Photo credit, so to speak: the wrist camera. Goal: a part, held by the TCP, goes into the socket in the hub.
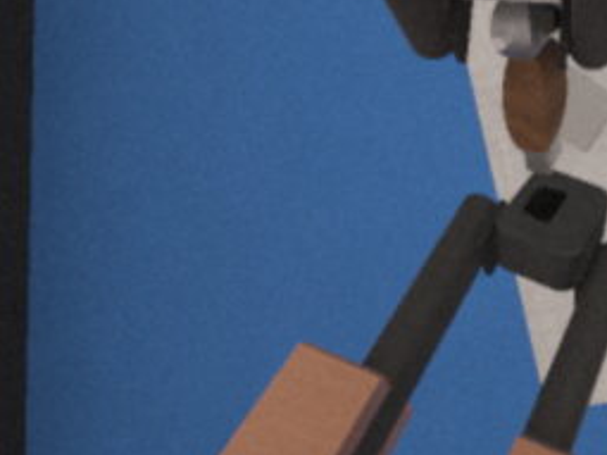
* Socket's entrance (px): (544, 203)
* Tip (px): (543, 161)
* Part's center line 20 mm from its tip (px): (537, 96)
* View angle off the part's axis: 54.2 degrees
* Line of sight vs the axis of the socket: 44.8 degrees
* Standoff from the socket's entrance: 12 mm
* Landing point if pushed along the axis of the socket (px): (541, 193)
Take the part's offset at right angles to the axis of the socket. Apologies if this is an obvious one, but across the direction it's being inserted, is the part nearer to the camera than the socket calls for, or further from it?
further
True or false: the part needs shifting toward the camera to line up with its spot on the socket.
True
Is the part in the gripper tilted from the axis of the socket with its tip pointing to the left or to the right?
Right
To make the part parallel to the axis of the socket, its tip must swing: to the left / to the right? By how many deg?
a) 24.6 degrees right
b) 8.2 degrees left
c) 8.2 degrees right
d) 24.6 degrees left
b
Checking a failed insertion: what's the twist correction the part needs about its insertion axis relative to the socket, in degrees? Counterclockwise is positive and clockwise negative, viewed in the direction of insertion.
-10.0°
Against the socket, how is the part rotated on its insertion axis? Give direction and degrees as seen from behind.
Anticlockwise 10.0°
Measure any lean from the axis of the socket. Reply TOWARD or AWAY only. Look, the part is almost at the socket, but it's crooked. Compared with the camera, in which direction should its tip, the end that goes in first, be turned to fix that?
AWAY
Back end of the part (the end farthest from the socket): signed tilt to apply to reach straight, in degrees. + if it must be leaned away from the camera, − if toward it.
-4.8°
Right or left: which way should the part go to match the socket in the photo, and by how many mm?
Right, 1 mm
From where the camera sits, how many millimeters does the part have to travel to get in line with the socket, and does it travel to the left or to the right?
1 mm, to the right
